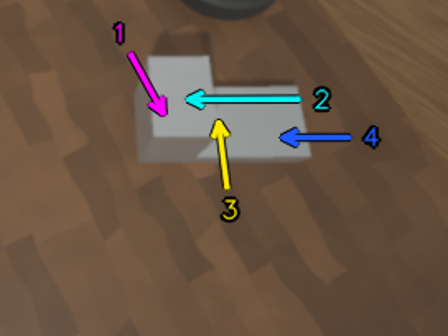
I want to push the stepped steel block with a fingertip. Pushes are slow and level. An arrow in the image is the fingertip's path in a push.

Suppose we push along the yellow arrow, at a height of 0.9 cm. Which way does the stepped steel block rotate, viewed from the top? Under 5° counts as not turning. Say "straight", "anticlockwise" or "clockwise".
anticlockwise
